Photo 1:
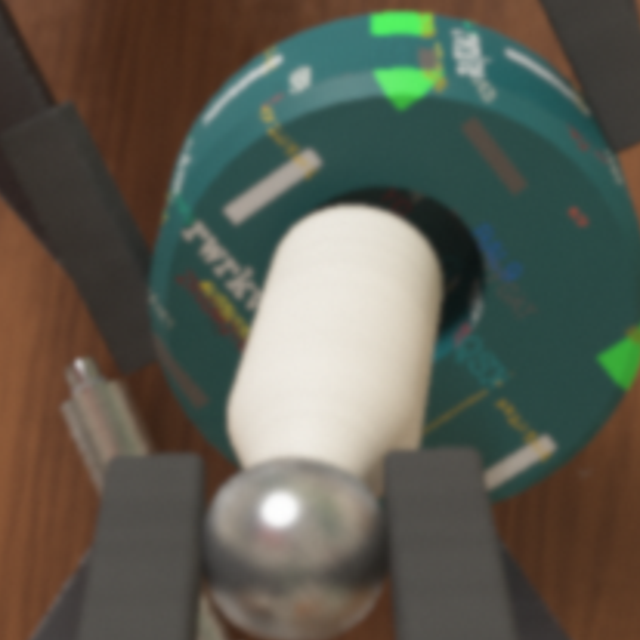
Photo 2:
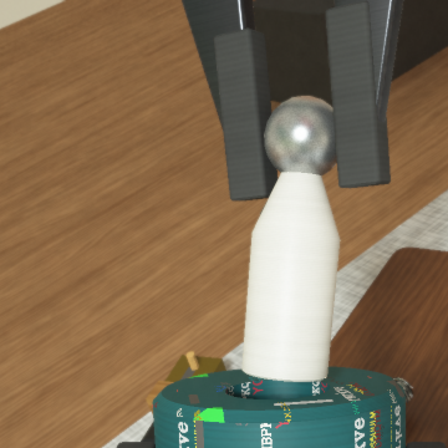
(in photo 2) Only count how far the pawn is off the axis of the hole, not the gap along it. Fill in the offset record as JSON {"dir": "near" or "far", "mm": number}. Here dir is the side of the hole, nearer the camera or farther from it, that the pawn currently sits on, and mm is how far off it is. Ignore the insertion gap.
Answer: {"dir": "near", "mm": 3.4}

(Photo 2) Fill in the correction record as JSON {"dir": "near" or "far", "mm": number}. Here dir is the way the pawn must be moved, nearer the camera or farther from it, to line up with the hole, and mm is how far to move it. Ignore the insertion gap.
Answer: {"dir": "far", "mm": 3.4}

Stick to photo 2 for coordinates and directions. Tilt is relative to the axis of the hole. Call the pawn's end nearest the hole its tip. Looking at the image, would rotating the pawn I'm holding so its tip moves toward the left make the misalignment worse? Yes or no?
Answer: Yes

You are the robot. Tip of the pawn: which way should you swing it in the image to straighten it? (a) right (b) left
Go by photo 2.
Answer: a

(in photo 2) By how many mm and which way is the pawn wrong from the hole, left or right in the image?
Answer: 1.8 mm right
